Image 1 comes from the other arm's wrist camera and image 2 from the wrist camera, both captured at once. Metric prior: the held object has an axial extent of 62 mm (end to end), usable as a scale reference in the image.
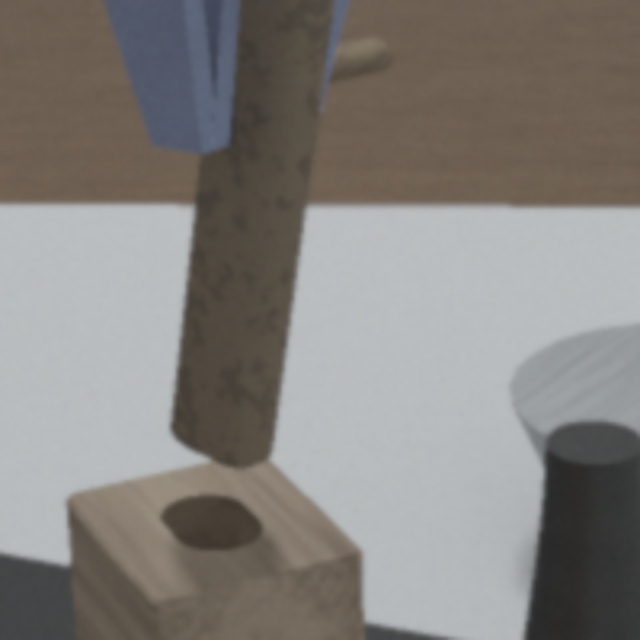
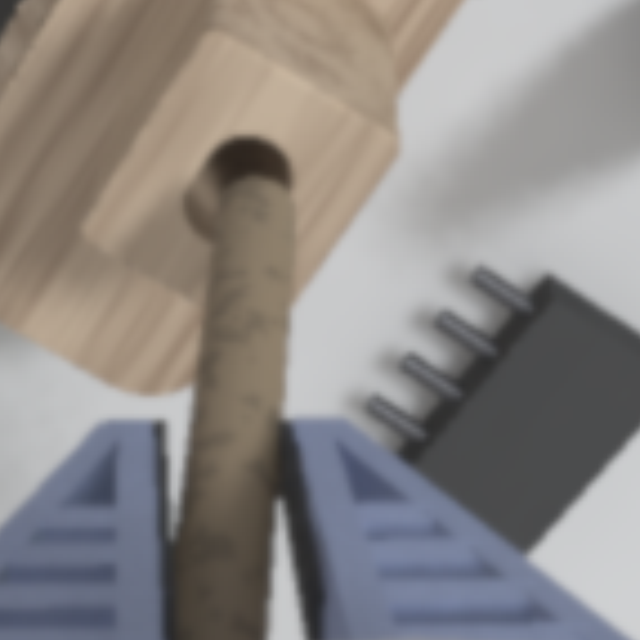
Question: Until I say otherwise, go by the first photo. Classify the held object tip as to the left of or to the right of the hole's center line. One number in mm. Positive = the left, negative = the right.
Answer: -1.2
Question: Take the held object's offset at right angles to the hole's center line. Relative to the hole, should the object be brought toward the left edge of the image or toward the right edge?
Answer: It should be brought toward the left edge.
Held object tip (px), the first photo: [220, 444]
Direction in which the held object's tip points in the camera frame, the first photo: [-0.16, 0.82, 0.55]
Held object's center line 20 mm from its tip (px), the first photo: [244, 256]
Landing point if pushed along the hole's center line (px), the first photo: [224, 513]
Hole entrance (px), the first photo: [211, 522]
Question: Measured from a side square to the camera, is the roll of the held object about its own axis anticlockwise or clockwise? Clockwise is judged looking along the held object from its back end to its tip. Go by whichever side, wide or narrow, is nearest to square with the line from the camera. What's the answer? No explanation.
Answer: Clockwise
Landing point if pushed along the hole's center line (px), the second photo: [260, 191]
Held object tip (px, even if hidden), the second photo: [256, 223]
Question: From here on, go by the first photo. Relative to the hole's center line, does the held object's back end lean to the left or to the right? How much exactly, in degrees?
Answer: 8° right
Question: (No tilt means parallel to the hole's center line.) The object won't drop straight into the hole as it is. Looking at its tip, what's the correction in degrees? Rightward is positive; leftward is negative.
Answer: +8°
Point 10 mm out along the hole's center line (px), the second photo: [232, 235]
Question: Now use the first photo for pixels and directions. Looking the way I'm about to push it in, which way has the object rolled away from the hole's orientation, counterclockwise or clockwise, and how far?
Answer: Counterclockwise, 31°.
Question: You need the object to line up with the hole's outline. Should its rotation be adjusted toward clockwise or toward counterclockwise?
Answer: It should be adjusted toward clockwise.
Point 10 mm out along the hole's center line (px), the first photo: [207, 425]
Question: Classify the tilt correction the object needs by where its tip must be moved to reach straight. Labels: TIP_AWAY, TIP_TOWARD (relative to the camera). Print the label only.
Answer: TIP_TOWARD
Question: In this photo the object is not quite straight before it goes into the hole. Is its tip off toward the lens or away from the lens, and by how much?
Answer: Away from the lens, 7°
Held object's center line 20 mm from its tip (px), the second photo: [242, 366]
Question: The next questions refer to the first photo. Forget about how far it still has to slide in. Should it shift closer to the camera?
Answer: Yes
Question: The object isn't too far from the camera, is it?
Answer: Yes, it is.
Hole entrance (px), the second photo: [238, 191]
